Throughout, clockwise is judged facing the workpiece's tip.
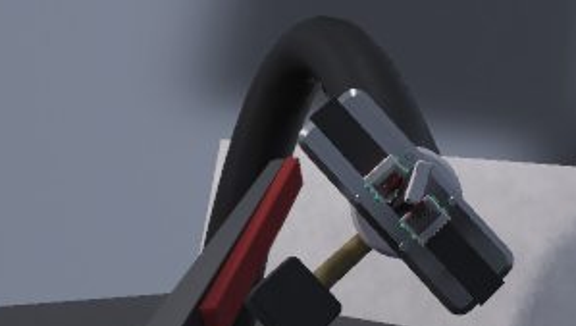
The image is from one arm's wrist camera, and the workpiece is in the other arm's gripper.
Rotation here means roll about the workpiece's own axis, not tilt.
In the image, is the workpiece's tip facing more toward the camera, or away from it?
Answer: toward
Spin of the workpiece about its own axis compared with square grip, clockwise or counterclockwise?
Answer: counterclockwise
